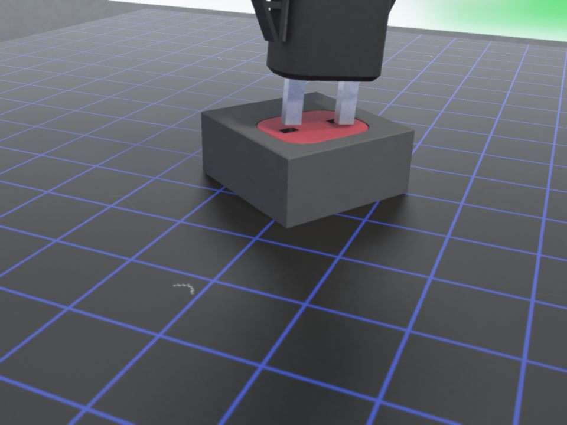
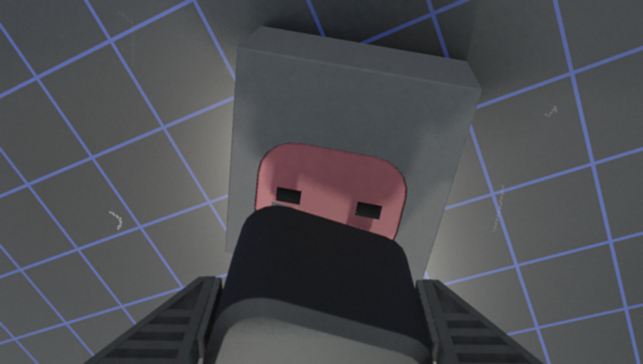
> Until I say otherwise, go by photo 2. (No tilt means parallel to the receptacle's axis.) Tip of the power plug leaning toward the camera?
No

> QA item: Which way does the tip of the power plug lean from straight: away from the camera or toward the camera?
The tip leans 3° away from the camera.

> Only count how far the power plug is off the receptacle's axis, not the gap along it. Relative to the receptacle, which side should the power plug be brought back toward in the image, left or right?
Right

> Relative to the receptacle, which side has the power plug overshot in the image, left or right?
Left

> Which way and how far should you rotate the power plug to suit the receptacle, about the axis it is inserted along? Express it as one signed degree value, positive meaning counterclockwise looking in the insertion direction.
+11°

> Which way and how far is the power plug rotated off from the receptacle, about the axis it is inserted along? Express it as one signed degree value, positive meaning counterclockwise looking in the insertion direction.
-11°

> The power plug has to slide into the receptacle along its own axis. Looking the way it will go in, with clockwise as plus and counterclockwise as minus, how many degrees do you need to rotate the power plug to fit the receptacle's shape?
-11°

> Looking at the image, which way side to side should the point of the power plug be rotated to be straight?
Right

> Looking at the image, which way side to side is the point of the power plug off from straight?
Left

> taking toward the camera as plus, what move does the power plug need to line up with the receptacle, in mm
+5.0 mm

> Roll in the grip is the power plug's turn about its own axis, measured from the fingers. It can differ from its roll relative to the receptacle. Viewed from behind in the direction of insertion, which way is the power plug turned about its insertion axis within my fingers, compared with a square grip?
Clockwise

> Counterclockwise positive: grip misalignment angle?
-19°

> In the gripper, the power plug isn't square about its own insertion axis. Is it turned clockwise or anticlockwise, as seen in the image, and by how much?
clockwise, 19°
